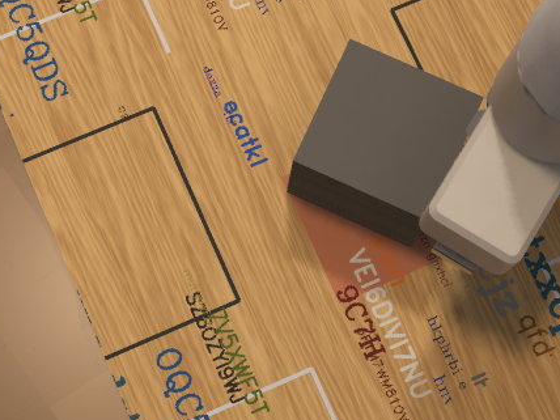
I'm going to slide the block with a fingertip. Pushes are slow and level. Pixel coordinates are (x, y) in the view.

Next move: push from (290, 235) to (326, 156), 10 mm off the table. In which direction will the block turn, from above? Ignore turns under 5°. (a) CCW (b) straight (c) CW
c
